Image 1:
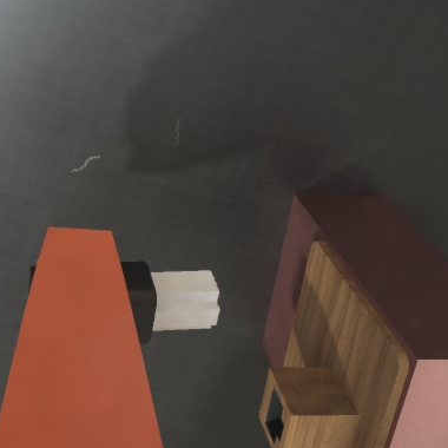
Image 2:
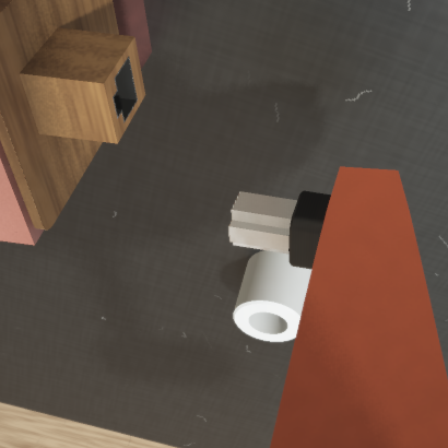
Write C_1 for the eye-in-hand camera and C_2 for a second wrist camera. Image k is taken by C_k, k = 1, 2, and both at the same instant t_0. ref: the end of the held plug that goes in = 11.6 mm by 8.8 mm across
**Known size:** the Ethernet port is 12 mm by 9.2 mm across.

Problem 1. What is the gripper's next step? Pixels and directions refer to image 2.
Tilt the held plug's rear end 3° to the far side, pivoting on its tip. Roll it 8° counterclockwise, as seen from its rear end. Shift the held plug 25.7 mm toward the top of the picture and 26.4 mm to the near side. Then push it straight in.
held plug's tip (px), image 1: x=211, y=299
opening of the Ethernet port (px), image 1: x=274, y=415
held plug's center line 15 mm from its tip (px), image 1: x=148, y=301
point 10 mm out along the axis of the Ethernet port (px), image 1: x=236, y=415
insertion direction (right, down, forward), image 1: [0.99, 0.04, 0.10]
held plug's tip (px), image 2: x=236, y=218
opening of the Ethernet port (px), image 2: x=126, y=89
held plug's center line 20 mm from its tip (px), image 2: x=315, y=230
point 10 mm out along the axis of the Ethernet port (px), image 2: x=172, y=95
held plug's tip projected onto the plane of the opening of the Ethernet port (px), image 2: x=147, y=206
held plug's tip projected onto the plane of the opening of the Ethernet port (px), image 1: x=304, y=300
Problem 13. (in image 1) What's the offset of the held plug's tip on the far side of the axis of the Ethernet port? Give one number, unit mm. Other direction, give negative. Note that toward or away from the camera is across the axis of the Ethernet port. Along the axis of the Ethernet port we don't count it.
-25.6
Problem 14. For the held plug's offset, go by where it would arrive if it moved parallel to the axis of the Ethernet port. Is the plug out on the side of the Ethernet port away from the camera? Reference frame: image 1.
No
